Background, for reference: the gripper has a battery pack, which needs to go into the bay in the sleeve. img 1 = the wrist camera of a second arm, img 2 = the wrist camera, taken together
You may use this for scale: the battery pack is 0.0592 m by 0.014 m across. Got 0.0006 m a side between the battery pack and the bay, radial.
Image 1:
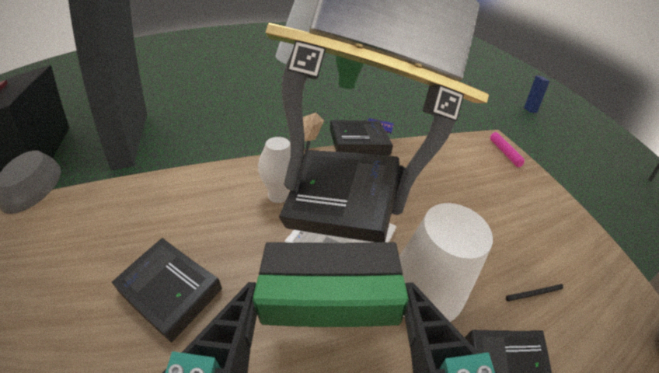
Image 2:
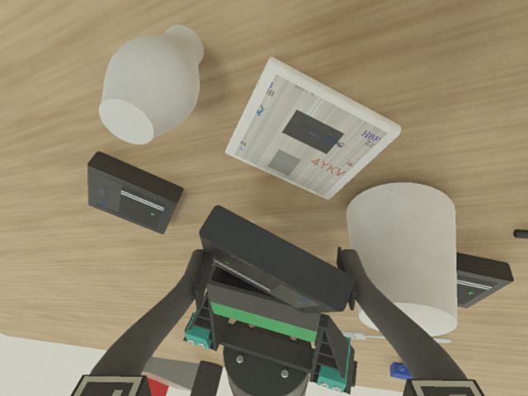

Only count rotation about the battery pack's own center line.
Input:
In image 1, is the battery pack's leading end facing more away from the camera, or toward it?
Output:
toward
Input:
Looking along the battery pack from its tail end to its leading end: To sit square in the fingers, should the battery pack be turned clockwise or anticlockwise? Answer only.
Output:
anticlockwise
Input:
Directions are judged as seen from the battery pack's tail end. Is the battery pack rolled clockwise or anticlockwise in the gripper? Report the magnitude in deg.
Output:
26.7 deg clockwise
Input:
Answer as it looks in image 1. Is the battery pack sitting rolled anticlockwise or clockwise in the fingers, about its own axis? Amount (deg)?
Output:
26.7 deg anticlockwise
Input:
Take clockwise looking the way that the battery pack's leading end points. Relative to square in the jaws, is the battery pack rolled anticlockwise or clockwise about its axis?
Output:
clockwise
